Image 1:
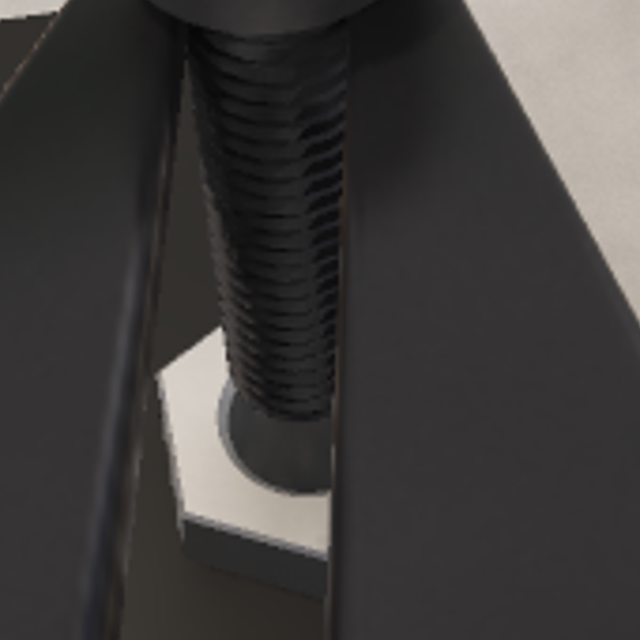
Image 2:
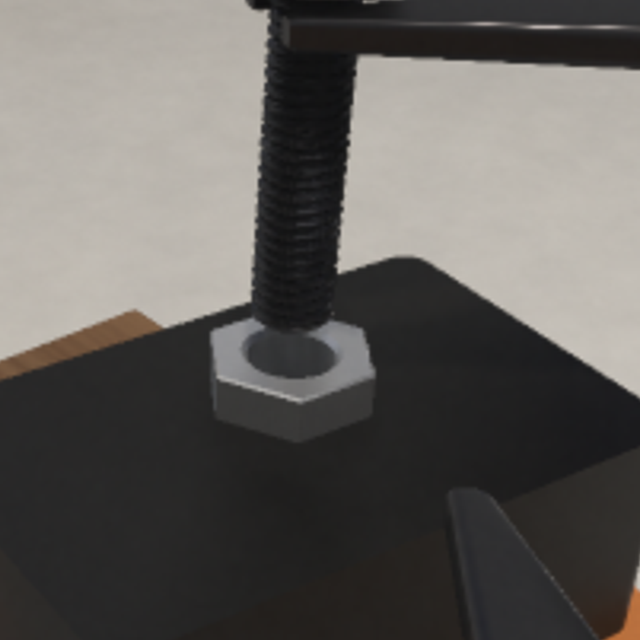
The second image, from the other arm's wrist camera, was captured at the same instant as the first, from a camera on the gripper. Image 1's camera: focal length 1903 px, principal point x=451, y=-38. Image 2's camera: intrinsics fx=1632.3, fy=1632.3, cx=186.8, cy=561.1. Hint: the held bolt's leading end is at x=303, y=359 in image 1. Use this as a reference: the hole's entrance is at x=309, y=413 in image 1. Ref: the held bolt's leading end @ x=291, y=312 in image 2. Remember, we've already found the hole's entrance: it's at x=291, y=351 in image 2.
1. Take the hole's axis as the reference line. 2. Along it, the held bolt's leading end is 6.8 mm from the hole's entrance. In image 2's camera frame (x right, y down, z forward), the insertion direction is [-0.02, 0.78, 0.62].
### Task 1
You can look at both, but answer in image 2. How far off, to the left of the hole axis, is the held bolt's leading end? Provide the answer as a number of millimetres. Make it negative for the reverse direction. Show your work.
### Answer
Lower end at x=291, y=312, hole at x=291, y=351
Gap along the axis ≈ 6.8 mm
Pushed straight in, it lands at x=288, y=353
Its miss has a component of 3.1 px left
Scale that way ≈ 6.94 px/mm
Offset = 3.1 / 6.94 = 0.4 mm
=> 0.4
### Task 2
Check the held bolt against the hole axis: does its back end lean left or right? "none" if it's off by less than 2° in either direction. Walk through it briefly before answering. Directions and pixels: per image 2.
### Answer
Lower end at x=291, y=312
30 mm back along its center line: x=307, y=113
If it were straight, that would be at x=304, y=110
The difference has a component of 3.3 px right
At about 7.72 px/mm, that's 3.3 / 7.72 = 0.4 mm
Its back end leans asin(0.4 / 30) = 1° that way, so its lower end points left
=> none
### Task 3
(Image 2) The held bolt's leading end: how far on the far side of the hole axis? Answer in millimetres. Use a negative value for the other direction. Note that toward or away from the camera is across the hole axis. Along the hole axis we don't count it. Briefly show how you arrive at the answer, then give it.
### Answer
Image 2: lower end at x=291, y=312, hole at x=291, y=351
Image 1: lower end at x=303, y=359, hole at x=309, y=413
Let g be the gap along the axis, d the offset away from image 2's camera, and s the offset to the right in image 2
s ≈ -0.4 mm
In image 2 it looks 5.5 mm out along the axis: 0.86 g + 0.52 d = 5.5
In image 1 it looks -0.5 mm across the axis (right is positive): 0.9 d - 0.44 s = -0.5
Solving: g = 6.8 mm, d = -0.8 mm
=> -0.8
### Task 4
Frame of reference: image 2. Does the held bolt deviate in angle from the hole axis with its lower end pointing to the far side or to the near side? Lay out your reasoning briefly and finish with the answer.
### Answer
Lower end at x=291, y=312
30 mm back along its center line: x=307, y=113
If it were straight, that would be at x=304, y=110
The difference has a component of 3.6 px to the near side
At about 3.13 px/mm, that's 3.6 / 3.13 = 1.2 mm
Its back end leans asin(1.2 / 30) = 2° that way, so its lower end points to the far side
=> far side
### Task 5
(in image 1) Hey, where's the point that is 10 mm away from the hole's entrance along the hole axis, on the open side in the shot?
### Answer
x=309, y=345
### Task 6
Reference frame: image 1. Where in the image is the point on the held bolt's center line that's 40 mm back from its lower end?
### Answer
x=276, y=15
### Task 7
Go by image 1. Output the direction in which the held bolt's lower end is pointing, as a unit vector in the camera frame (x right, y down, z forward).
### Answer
[-0.01, 0.69, 0.72]
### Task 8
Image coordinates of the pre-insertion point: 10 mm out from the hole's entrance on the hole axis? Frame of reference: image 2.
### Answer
x=295, y=290
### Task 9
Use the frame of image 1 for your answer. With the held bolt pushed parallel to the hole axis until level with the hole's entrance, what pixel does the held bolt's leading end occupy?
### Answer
x=303, y=405
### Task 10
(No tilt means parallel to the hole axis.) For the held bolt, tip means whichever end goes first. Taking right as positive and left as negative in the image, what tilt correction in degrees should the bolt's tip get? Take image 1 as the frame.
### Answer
-2°
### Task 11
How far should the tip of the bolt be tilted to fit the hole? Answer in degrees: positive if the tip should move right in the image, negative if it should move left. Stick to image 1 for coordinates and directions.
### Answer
-2°
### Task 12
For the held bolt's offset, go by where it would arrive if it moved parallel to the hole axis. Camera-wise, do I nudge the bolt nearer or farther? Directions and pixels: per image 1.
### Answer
nearer
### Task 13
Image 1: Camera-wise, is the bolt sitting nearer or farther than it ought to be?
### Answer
farther
